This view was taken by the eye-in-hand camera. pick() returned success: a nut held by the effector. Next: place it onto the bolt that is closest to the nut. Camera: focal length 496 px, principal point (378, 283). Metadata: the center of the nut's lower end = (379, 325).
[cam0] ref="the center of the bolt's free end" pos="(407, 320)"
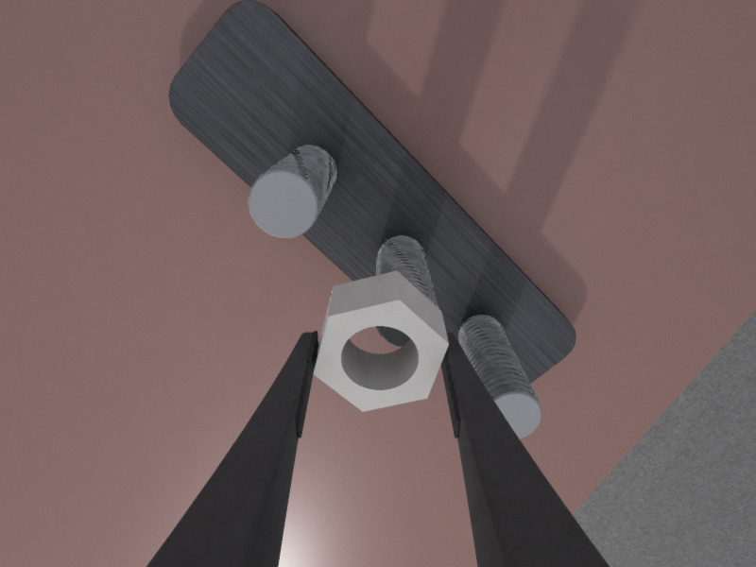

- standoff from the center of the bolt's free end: 4 mm
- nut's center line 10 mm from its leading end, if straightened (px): (379, 341)
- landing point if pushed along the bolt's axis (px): (379, 319)
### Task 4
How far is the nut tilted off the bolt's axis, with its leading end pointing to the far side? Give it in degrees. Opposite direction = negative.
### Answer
-5
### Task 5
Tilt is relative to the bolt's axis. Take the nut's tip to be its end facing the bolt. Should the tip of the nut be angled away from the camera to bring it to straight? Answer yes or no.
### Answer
yes
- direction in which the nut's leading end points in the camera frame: [0.00, -0.45, 0.89]
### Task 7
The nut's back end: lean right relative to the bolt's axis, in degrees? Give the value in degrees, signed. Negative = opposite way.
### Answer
0
